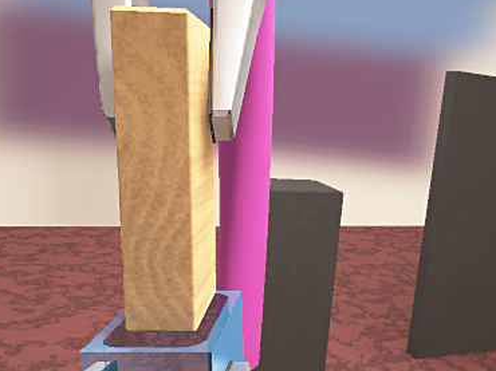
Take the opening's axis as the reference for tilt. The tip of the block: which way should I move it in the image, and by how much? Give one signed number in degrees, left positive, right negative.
-1.8°
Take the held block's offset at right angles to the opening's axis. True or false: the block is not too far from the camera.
False
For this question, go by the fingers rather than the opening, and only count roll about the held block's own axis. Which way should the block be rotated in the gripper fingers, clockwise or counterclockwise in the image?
Counterclockwise
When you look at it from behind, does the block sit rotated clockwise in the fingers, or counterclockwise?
clockwise
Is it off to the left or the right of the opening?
right
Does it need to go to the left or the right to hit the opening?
left
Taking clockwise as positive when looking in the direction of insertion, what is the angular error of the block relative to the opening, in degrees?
-2.1°
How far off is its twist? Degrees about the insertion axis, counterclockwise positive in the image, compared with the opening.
+2.1
